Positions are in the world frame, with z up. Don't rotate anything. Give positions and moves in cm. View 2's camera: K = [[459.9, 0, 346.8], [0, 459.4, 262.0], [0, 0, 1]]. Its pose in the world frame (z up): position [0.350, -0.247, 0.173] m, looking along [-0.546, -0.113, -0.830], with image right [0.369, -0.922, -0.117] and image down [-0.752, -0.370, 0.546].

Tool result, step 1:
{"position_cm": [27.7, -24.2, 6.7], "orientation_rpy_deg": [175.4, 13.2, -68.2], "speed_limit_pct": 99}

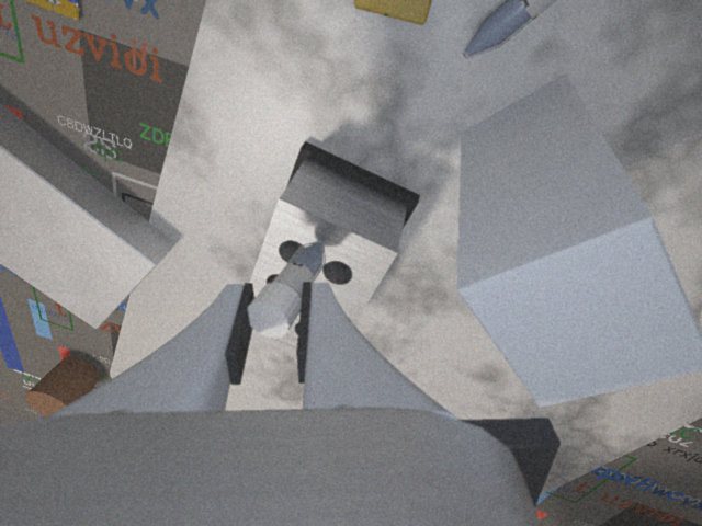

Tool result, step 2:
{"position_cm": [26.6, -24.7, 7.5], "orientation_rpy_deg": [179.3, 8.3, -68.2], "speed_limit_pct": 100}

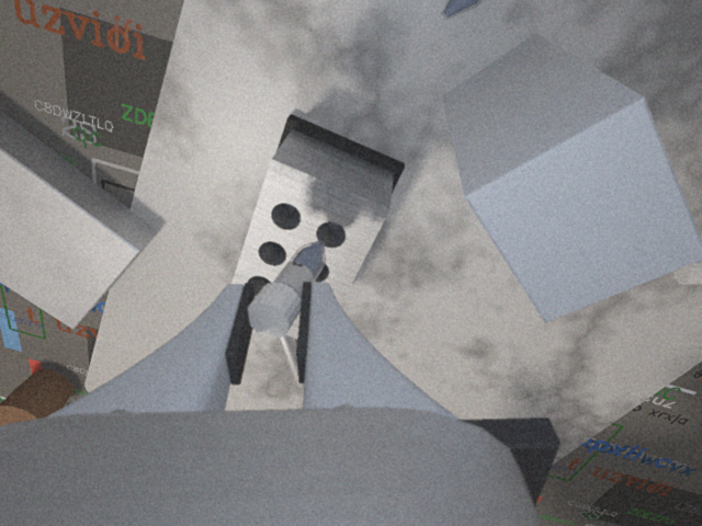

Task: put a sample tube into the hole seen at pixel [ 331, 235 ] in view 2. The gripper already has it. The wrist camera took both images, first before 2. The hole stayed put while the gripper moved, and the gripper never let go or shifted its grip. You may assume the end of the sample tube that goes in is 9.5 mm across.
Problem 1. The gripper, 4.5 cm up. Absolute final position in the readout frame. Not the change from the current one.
[26.6, -24.7, 12.0]
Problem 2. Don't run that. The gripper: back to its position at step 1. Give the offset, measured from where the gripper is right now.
[1.1, 0.5, -0.8]
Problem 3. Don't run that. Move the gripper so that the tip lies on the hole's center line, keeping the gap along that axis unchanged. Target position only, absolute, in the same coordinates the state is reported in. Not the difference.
[26.5, -24.9, 7.5]
